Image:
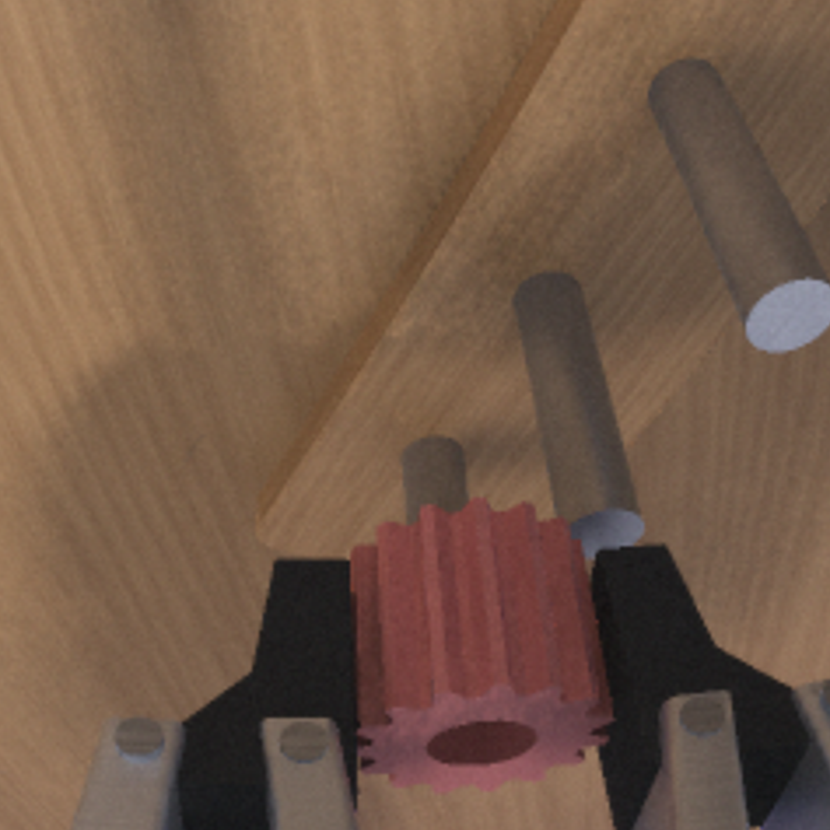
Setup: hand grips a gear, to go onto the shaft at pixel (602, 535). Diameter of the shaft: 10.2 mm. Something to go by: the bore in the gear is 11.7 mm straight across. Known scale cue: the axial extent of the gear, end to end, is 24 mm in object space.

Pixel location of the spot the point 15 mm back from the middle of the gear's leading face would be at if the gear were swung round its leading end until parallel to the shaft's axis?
(476, 676)
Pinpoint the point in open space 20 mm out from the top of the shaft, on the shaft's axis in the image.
(632, 676)
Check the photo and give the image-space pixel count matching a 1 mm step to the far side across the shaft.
4.6
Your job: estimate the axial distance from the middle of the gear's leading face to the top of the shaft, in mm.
2.3
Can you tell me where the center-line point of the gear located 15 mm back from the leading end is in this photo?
(475, 676)
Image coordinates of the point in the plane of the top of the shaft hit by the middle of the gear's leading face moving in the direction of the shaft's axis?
(462, 551)
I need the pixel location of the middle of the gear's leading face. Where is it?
(464, 567)
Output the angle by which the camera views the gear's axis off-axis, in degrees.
57
